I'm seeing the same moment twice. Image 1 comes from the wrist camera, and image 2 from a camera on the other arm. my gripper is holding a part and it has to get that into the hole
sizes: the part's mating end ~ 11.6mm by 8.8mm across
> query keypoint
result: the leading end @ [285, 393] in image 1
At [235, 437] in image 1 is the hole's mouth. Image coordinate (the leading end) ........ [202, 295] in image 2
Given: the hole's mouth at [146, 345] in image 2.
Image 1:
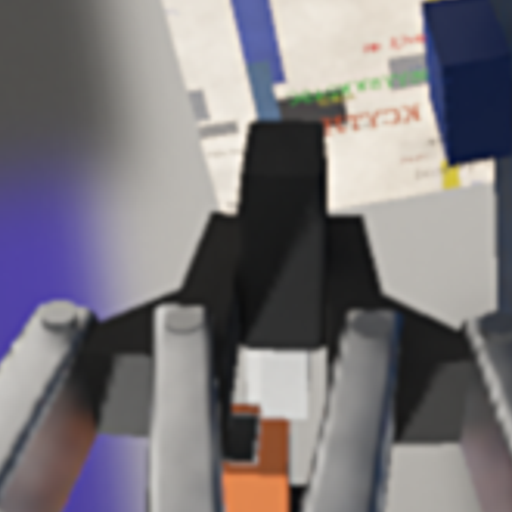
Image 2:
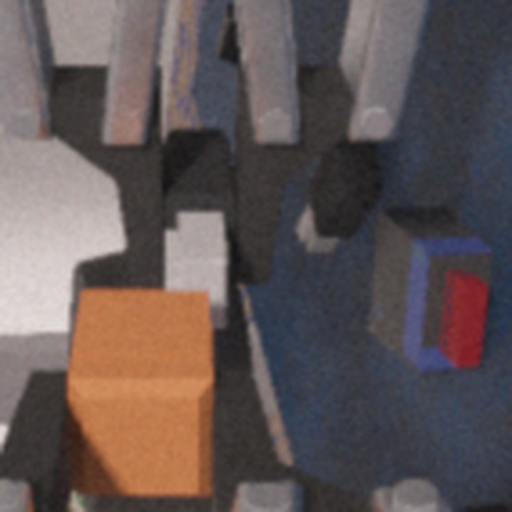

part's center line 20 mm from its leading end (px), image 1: [284, 289]
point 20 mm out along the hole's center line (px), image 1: [233, 337]
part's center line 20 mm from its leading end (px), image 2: [199, 228]
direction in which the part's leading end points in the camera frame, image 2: [0.01, 0.42, -0.91]
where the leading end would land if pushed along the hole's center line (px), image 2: [204, 334]
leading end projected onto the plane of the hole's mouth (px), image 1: [285, 447]

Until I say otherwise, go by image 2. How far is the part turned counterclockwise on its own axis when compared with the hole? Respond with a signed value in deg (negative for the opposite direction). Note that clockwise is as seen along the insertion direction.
0

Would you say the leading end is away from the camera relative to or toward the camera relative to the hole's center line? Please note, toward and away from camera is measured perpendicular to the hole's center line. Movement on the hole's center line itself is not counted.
toward

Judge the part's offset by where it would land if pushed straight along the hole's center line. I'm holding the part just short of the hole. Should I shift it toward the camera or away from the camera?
I should shift it away from the camera.

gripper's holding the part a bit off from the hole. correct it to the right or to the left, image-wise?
to the left

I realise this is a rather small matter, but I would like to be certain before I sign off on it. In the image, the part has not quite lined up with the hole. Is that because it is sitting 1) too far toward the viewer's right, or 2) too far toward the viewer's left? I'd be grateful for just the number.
1

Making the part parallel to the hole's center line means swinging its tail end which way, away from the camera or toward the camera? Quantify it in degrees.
4° away

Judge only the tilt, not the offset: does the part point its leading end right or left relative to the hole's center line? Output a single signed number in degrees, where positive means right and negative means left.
1

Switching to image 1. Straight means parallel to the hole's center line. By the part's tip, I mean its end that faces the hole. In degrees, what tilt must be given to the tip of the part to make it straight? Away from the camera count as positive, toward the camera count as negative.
-4°

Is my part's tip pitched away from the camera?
Yes.
